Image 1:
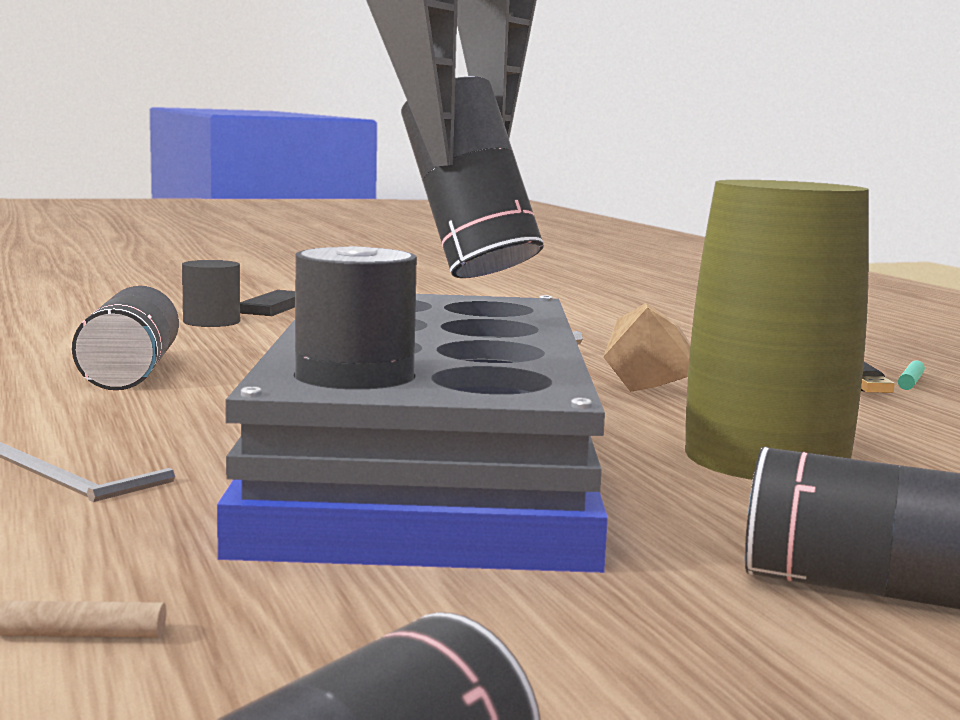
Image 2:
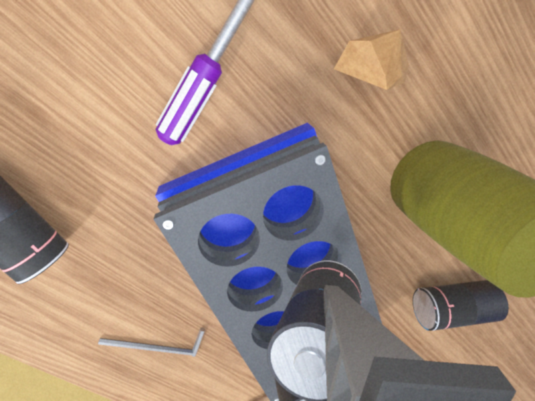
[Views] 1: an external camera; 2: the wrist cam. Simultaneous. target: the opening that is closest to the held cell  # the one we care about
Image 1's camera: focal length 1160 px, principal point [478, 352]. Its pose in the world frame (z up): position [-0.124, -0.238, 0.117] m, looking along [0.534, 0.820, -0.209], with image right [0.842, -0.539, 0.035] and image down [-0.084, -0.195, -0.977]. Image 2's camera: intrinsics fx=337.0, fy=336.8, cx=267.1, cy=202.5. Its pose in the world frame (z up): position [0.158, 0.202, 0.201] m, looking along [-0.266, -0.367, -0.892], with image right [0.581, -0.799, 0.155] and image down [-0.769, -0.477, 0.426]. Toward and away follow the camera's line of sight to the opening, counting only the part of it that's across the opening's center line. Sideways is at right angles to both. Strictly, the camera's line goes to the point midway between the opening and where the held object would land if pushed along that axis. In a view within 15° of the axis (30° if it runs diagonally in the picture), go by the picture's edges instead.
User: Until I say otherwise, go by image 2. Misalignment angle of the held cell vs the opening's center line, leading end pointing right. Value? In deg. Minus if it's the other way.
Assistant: 18
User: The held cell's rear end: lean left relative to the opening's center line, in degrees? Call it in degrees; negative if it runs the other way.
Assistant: 18
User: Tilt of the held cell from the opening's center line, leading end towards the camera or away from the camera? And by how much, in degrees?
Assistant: Away, 23°
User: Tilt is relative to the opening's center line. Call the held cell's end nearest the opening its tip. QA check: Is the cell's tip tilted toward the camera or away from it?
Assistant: The tip is tilted 23° away from the camera.
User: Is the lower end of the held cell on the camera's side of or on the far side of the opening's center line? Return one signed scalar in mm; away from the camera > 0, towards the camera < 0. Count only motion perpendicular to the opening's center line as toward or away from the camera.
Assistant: -0.2
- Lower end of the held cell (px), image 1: [498, 261]
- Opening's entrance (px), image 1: [489, 327]
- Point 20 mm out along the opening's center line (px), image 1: [491, 270]
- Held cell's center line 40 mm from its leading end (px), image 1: [463, 153]
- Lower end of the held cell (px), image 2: [329, 289]
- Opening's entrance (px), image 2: [314, 265]
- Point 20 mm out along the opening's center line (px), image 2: [324, 287]
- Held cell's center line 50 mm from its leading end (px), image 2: [314, 345]
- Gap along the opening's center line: 23.1 mm
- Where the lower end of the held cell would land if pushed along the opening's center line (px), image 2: [317, 263]
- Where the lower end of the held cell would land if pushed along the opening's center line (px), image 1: [495, 327]
